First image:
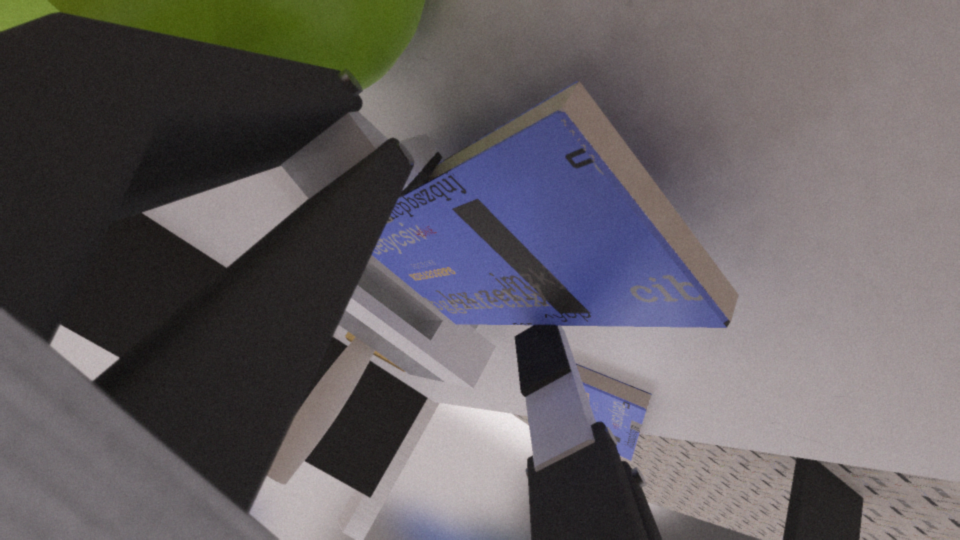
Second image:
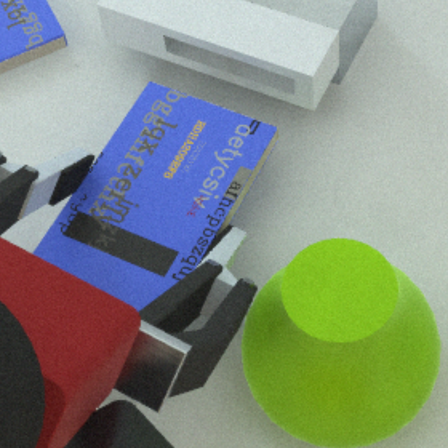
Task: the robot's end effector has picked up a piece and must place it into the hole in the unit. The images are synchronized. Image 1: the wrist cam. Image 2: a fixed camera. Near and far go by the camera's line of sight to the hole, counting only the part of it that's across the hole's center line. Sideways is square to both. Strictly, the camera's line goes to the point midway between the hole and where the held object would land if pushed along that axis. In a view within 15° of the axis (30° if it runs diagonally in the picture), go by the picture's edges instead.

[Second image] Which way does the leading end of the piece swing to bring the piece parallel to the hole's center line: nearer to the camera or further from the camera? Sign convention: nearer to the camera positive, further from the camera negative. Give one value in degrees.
0
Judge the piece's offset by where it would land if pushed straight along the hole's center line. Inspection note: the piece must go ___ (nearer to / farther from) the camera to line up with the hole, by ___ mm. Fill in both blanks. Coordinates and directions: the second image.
Nearer to, 4.8 mm
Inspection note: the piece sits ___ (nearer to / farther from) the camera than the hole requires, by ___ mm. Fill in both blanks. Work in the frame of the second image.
Farther from, 4.8 mm
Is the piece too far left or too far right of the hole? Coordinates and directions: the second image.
right
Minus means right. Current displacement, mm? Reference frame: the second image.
-4.9 mm
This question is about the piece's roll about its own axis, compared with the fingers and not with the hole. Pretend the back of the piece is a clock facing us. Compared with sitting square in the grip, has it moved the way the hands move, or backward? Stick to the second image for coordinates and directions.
It has moved backward, 12°.
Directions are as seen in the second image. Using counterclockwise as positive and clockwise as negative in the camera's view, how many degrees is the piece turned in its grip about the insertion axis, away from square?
+12°
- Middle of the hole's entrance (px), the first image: (385, 290)
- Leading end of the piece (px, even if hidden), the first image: (407, 271)
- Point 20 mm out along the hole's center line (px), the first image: (402, 287)
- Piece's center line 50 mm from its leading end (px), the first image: (470, 258)
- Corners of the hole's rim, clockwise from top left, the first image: (334, 233), (443, 320), (430, 340), (317, 254)
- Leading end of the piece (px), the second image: (214, 109)
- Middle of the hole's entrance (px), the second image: (228, 65)
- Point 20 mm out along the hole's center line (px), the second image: (208, 97)
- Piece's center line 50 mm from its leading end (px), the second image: (160, 194)
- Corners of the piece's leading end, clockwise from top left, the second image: (151, 81), (277, 127), (277, 137), (153, 91)
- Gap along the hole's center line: 21.0 mm
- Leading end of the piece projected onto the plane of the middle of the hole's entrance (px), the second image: (234, 75)
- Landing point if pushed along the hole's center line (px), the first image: (388, 275)
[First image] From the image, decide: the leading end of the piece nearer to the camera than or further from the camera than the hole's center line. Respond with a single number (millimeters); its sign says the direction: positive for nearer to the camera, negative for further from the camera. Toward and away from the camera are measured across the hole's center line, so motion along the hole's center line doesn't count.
-3.0
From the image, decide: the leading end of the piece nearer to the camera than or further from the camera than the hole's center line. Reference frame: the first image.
Further
